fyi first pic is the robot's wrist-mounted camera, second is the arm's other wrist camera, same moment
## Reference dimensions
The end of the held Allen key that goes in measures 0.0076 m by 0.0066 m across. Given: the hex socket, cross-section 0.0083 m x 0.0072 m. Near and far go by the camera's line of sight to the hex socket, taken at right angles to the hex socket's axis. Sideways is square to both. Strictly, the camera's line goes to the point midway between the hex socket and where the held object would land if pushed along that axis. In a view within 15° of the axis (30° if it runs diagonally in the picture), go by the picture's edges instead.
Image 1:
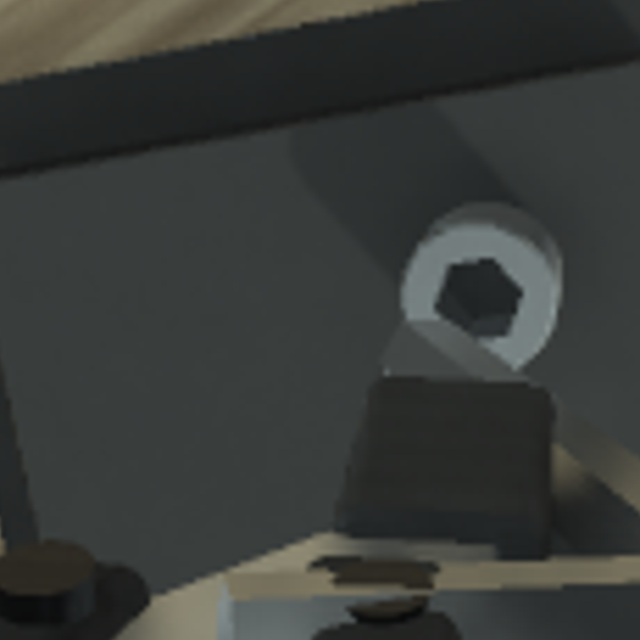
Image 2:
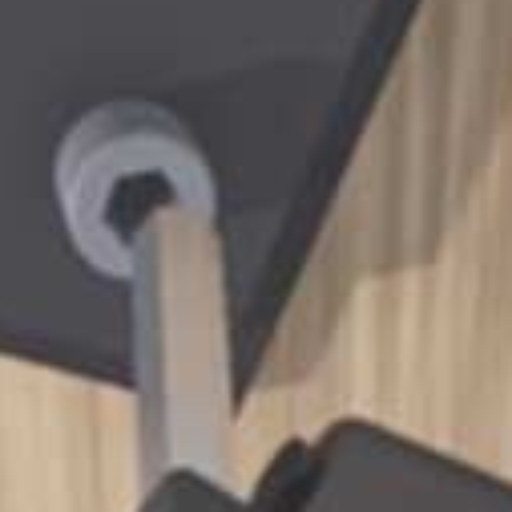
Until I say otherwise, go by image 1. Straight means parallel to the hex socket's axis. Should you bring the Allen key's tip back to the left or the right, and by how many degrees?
The right, 20°
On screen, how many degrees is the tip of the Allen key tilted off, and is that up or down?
4°, down
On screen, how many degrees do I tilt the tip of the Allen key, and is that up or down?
4°, up
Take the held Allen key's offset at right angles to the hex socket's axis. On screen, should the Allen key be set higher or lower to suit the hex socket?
higher
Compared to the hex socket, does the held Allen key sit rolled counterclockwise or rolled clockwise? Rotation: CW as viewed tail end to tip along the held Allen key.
clockwise
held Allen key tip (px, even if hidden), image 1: [423, 358]
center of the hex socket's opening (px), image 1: [477, 300]
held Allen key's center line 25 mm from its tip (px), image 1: [501, 426]
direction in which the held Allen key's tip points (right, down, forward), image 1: [-0.24, -0.05, 0.97]
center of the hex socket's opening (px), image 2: [143, 209]
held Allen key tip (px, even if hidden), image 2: [175, 235]
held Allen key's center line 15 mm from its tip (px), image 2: [181, 360]
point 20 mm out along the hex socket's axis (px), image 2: [179, 295]
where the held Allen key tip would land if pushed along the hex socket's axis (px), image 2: [147, 174]
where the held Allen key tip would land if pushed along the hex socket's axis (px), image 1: [444, 315]
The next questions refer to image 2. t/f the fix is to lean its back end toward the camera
true
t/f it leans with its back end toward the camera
false
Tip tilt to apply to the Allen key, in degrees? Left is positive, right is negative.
+14°
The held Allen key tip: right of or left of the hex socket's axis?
right
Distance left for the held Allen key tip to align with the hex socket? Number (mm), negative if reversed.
1.7
